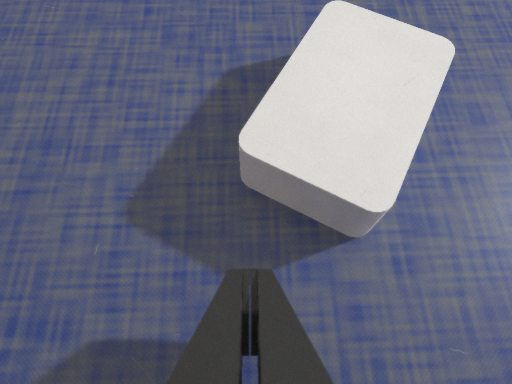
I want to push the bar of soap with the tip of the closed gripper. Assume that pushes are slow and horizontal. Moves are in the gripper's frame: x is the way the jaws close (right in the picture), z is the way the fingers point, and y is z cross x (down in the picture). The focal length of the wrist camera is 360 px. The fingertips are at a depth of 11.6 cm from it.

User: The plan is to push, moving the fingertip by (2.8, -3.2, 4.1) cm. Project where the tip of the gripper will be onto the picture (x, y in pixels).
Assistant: (322, 152)

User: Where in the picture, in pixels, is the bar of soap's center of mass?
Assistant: (346, 111)

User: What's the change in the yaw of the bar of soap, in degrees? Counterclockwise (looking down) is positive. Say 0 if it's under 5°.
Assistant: 0
